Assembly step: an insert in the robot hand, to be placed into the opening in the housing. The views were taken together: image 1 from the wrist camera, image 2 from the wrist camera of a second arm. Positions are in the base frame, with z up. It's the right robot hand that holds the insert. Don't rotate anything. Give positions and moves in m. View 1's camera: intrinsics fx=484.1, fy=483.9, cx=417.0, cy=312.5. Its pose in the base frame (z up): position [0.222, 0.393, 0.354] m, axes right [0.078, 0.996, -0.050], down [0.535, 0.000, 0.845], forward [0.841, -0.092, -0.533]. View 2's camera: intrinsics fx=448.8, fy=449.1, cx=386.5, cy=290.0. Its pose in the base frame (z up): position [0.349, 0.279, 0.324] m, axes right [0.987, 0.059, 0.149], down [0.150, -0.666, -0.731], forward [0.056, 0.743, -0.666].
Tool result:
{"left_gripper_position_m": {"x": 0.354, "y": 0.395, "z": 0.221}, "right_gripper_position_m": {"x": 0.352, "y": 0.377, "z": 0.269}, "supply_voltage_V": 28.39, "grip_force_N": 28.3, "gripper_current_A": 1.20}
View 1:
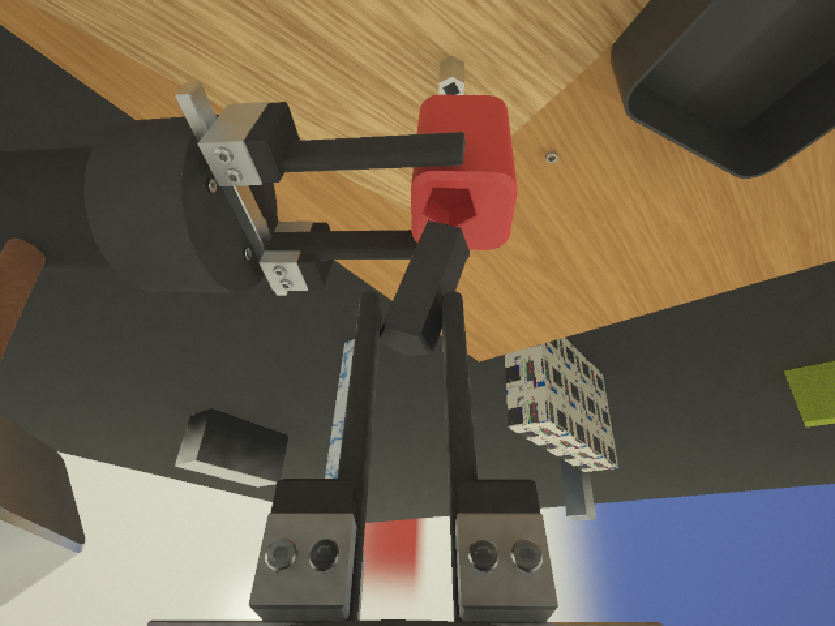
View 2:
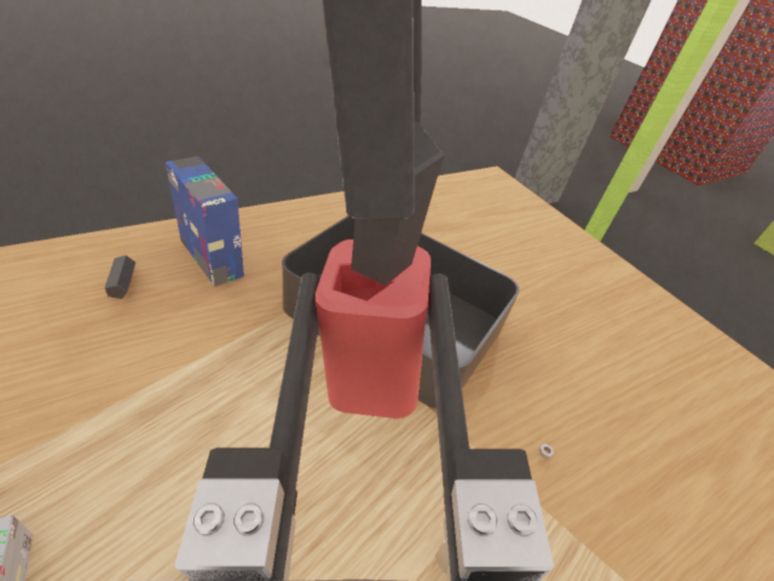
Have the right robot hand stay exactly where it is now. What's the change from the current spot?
{"x": 0.000, "y": 0.000, "z": 0.000}
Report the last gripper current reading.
1.20 A
